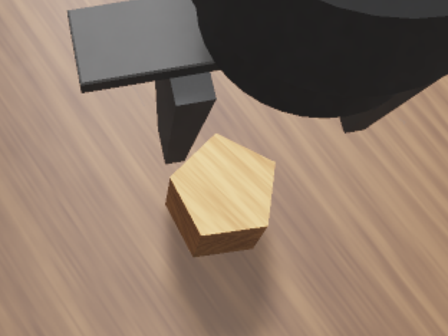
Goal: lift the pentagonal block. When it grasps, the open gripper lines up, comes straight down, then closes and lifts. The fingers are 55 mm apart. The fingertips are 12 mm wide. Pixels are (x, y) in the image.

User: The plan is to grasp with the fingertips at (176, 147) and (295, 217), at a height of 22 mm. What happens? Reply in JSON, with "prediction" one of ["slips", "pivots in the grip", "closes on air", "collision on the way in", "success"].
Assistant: {"prediction": "success"}
